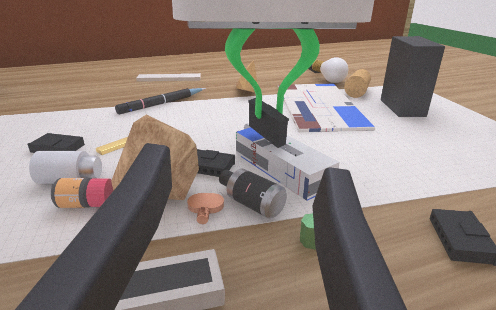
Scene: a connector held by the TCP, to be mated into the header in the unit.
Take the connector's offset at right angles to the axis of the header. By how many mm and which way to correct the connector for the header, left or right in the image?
14 mm right
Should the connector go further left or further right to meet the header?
right
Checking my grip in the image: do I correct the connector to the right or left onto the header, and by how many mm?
Right, 14 mm
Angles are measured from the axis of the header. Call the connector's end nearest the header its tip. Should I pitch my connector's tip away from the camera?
No.
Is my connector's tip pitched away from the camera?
Yes.
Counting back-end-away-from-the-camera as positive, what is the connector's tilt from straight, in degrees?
-10.5 degrees
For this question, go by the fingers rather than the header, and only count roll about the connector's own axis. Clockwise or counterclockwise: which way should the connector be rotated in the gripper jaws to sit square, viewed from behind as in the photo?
Clockwise
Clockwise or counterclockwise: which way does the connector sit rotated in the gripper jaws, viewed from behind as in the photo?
Counterclockwise
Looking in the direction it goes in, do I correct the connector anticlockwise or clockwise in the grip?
clockwise
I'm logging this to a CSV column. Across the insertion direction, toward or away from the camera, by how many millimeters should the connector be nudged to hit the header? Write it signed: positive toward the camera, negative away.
8
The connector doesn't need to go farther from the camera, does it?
No, it doesn't.
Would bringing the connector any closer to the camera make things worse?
No
